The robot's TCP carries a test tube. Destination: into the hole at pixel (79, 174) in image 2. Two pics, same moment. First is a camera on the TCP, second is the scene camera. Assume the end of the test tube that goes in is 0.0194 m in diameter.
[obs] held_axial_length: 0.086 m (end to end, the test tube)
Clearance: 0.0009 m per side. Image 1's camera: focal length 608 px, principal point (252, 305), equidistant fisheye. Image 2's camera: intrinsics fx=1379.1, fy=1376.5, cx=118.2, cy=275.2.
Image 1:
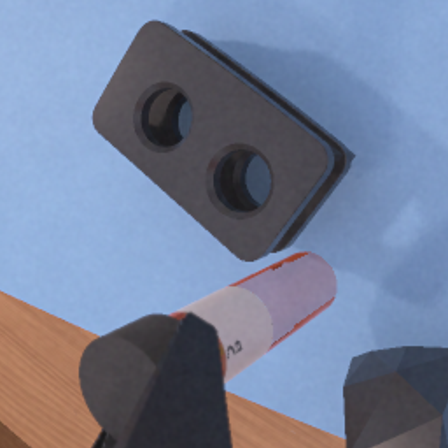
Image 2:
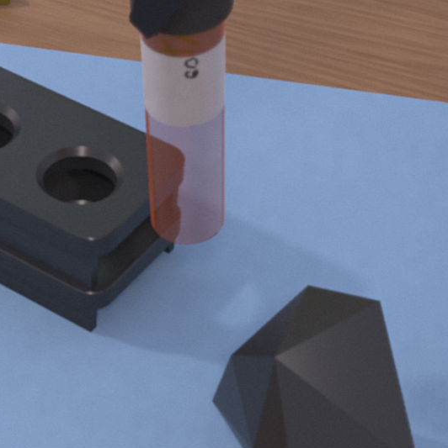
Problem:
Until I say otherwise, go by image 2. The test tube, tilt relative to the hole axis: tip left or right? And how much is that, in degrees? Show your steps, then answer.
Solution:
Tip at (187, 219)
50 mm back along its center line: (183, 75)
If it were straight, that would be at (199, 66)
The difference has a component of 16.2 px left
At about 4.2 px/mm, that's 16.2 / 4.2 = 3.9 mm
Its rear end leans asin(3.9 / 50) = 4° that way, so its tip points right
Answer: right, 4°
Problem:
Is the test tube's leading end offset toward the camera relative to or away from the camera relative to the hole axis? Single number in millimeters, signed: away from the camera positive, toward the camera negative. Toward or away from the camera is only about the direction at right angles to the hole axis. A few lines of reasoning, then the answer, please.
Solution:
Image 2: tip at (187, 219), hole at (79, 174)
Image 1: tip at (308, 282), hole at (238, 181)
Let g be the gap along the axis, d the offset away from image 2's camera, and s the offset to the right in image 2
s ≈ 30.0 mm
In image 2 it looks -11.9 mm out along the axis: 0.76 g + 0.65 d - 0.03 s = -11.9
In image 1 it looks 32.1 mm across the axis (down is positive): -0.99 d + 0.16 s = 32.1
Solving: g = 9.1 mm, d = -27.6 mm
Answer: -27.6
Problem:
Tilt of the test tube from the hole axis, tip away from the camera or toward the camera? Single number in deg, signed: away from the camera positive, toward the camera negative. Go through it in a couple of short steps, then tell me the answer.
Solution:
If it were straight, the test tube would be seen about 48° from end-on
It's seen about 43° from end-on
Its rear end leans 48 - 43 = 5° toward the camera, so its tip points away from the camera
Answer: 5
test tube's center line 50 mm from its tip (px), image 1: (222, 334)
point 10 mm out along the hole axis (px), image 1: (224, 182)
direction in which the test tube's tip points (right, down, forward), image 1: [0.49, -0.28, 0.83]
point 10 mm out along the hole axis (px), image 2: (80, 147)
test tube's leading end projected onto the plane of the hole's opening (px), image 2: (185, 245)
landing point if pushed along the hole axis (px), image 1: (318, 276)
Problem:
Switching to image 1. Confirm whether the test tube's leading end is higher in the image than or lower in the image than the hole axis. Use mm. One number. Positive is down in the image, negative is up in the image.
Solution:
36.6
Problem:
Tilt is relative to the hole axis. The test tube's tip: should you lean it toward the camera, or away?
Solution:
away
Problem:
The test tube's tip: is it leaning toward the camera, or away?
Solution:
toward
